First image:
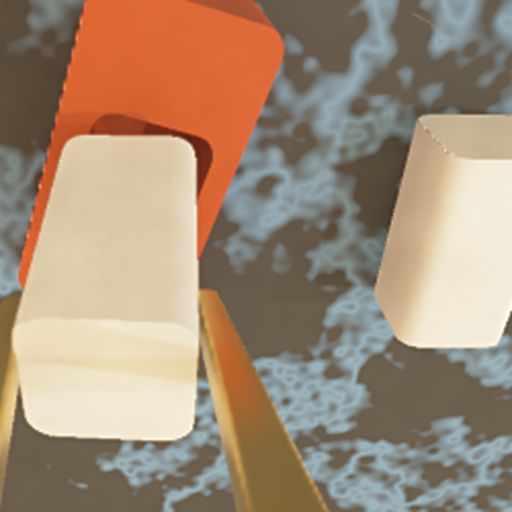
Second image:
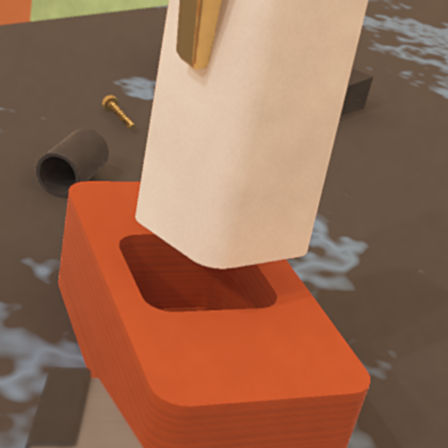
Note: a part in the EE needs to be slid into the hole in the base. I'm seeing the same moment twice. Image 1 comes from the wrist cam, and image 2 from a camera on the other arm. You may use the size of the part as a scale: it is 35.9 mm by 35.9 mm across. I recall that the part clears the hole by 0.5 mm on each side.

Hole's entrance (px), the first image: (140, 181)
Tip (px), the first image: (128, 192)
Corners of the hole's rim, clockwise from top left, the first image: (96, 107), (220, 142), (178, 247), (65, 218)
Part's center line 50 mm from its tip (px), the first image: (114, 316)
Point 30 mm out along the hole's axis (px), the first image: (142, 233)
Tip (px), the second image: (220, 234)
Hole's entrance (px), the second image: (196, 269)
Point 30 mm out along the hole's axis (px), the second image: (217, 169)
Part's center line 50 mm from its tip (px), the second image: (258, 42)
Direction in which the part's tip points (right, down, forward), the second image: [-0.15, 0.90, 0.40]
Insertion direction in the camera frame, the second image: [-0.15, 0.84, 0.52]
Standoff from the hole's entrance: 11.9 mm
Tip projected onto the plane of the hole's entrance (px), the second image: (212, 272)
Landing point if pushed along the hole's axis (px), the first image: (128, 174)
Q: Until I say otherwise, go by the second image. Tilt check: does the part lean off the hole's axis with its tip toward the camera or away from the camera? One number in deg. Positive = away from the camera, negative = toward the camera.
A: -8
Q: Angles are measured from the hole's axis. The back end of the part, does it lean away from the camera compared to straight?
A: Yes
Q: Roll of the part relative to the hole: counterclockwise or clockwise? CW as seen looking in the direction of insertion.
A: Counterclockwise
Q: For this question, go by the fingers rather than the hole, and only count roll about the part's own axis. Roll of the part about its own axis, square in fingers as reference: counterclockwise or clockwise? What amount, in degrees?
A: 0 degrees
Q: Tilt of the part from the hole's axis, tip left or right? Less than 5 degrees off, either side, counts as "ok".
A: ok
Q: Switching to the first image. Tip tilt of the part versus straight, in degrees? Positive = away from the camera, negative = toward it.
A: -6°
